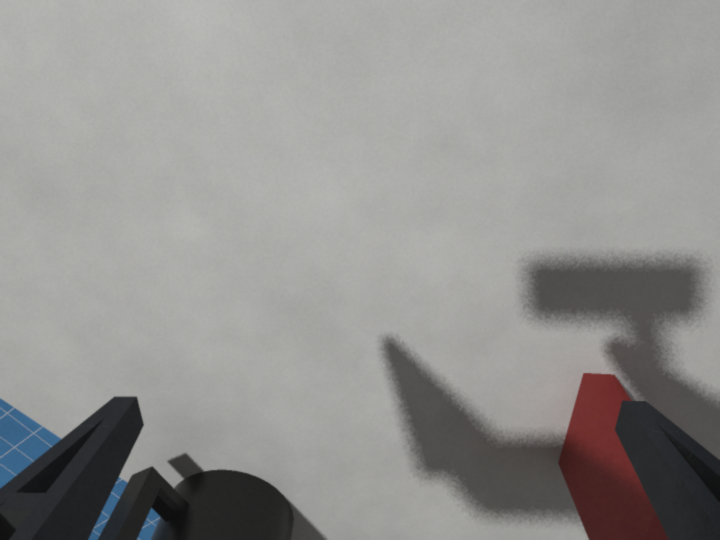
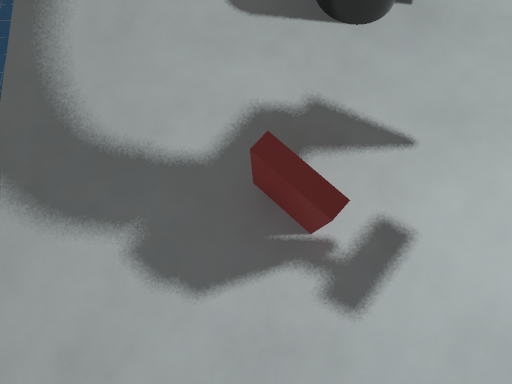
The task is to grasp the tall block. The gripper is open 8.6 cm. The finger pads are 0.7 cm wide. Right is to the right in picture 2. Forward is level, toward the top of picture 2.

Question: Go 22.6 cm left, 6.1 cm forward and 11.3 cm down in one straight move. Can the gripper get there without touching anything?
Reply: No.
